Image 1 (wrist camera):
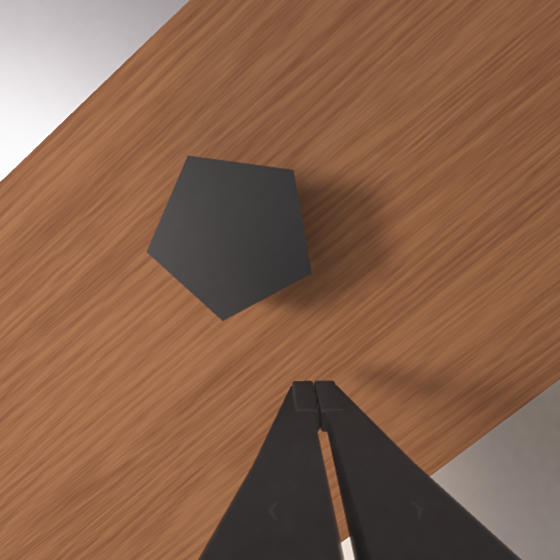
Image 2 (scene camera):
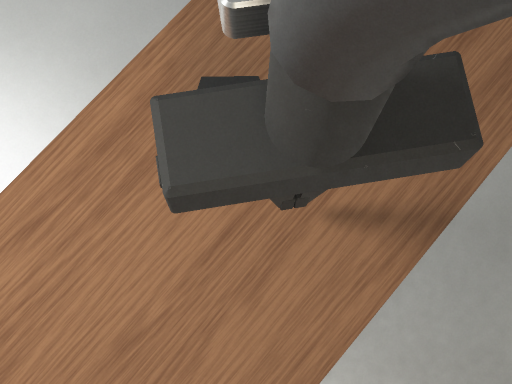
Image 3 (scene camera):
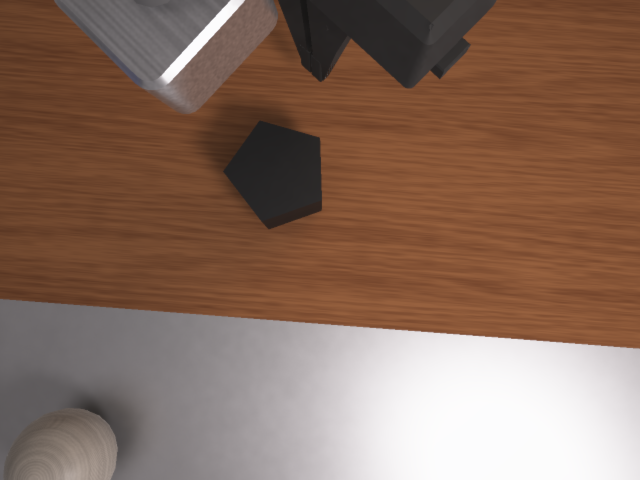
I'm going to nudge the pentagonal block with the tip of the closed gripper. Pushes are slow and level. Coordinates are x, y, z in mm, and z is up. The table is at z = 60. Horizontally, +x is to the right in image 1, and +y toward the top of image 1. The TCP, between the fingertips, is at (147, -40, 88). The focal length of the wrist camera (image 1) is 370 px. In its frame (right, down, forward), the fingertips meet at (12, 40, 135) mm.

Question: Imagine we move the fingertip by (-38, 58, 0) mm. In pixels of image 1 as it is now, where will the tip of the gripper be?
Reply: (205, 229)

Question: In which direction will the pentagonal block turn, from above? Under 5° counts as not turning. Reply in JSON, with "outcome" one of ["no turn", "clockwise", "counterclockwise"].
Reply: {"outcome": "clockwise"}

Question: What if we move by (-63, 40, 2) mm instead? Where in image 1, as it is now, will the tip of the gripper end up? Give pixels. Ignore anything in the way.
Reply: (133, 281)

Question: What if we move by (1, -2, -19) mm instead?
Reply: (310, 373)

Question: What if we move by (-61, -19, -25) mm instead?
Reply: (169, 407)
